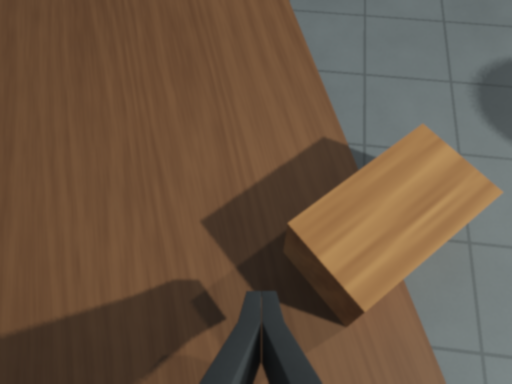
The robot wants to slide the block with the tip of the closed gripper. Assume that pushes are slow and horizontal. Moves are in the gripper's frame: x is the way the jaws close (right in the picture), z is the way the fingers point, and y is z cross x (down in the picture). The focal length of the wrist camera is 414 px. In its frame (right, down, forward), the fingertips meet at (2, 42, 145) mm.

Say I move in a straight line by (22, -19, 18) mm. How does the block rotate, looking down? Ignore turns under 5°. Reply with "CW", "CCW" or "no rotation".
CW
